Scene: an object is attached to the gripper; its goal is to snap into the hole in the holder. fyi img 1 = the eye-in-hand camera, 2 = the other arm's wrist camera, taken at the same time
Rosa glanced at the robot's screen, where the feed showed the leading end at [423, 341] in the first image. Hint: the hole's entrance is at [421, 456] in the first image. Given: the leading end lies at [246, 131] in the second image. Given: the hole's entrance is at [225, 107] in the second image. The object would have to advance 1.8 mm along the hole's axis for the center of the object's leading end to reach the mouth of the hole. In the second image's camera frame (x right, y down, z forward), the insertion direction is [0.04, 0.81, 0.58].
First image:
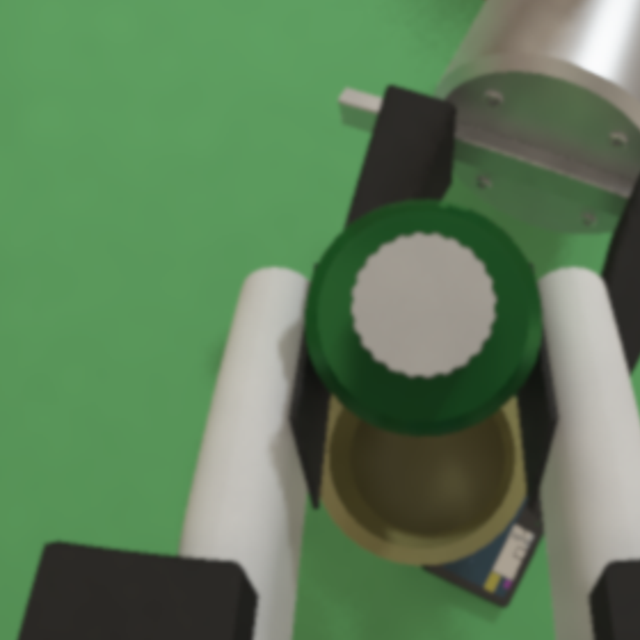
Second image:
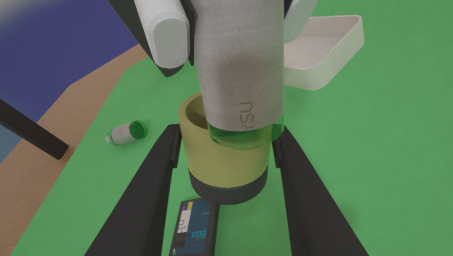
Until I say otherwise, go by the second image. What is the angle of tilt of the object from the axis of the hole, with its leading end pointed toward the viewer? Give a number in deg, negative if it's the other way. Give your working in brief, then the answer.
Leading end at [246, 131]
30 mm back along its center line: [238, 56]
If it were straight, that would be at [247, 58]
The difference has a component of 2.9 px away from the viewer
At about 1.01 px/mm, that's 2.9 / 1.01 = 2.9 mm
Its rear end leans asin(2.9 / 30) = 6° that way, so its leading end points toward the viewer
So: +6

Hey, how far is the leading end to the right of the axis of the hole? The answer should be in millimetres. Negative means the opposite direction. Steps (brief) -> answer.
Leading end at [246, 131], hole at [225, 107]
Gap along the axis ≈ 1.8 mm
Pushed straight in, it lands at [246, 135]
Its miss has a component of 19.9 px to the right
Scale that way ≈ 2.23 px/mm
Offset = 19.9 / 2.23 = 8.9 mm
So: +8.9

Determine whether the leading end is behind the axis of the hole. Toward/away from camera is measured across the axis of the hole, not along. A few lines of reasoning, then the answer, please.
Leading end at [246, 131], hole at [225, 107]
Gap along the axis ≈ 1.8 mm
Pushed straight in, it lands at [246, 135]
Its miss has a component of 27.5 px toward the viewer
Scale that way ≈ 1.24 px/mm
Offset = 27.5 / 1.24 = 22.2 mm
So: No

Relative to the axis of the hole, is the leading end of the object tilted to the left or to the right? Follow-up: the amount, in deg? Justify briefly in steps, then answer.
Leading end at [246, 131]
30 mm back along its center line: [238, 56]
If it were straight, that would be at [247, 58]
The difference has a component of 8.2 px to the left
At about 2.99 px/mm, that's 8.2 / 2.99 = 2.7 mm
Its rear end leans asin(2.7 / 30) = 5° that way, so its leading end points to the right
So: 5 degrees right

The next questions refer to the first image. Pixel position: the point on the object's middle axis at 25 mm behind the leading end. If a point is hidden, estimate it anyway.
[423, 334]

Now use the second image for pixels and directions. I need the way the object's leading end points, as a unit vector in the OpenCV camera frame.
[0.12, 0.86, 0.50]

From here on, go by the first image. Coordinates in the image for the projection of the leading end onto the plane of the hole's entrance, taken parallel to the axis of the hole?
[423, 343]

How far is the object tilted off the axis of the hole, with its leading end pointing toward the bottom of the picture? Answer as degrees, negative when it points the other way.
-7

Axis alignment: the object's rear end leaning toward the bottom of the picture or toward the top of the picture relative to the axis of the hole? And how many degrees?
7 degrees down
